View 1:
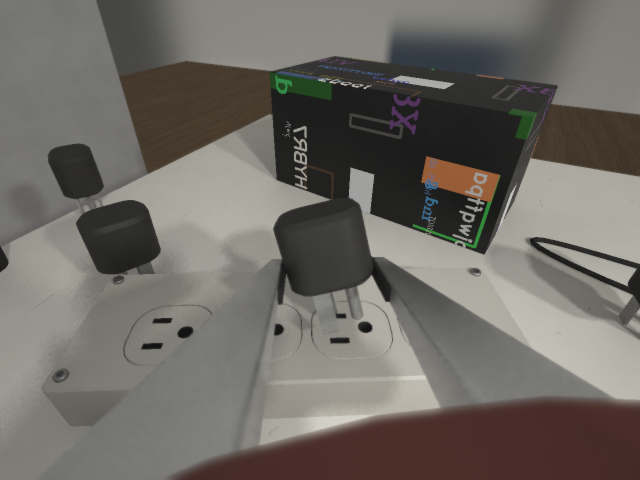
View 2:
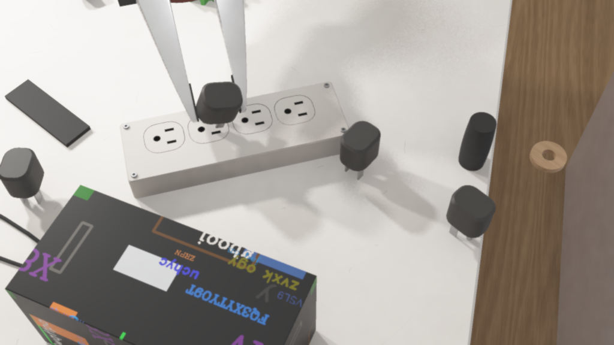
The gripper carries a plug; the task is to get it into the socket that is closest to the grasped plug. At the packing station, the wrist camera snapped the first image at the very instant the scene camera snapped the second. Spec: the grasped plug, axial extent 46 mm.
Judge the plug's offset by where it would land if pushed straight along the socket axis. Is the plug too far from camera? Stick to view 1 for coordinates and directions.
No

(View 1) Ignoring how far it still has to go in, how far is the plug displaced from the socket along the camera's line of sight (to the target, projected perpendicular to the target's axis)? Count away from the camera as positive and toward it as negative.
-2.2 mm

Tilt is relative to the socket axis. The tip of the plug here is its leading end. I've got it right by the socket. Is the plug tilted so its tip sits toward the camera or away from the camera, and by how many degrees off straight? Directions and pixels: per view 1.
Tip toward the camera, 14°

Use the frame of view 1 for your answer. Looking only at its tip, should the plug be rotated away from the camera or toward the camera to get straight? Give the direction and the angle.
Away from the camera, 14°

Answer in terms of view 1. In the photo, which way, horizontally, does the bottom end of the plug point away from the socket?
Right

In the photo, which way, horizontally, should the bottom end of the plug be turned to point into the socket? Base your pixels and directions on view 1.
Left
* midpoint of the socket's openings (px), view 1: (350, 327)
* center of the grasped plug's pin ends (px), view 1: (343, 320)
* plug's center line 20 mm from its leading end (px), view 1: (331, 275)
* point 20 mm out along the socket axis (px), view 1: (354, 292)
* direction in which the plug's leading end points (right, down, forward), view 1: [0.24, 0.91, 0.33]
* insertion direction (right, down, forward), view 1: [-0.01, 0.81, 0.59]
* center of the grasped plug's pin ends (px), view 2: (211, 120)
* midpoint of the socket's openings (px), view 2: (208, 127)
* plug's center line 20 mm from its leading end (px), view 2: (216, 110)
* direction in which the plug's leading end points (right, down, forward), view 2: [-0.29, 0.36, 0.89]
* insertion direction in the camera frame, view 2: [0.01, 0.57, 0.82]
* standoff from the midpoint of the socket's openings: 6.3 mm
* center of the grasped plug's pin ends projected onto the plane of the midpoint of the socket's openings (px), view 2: (212, 125)
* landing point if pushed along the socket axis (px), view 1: (342, 330)

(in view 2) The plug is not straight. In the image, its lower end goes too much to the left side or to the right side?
left
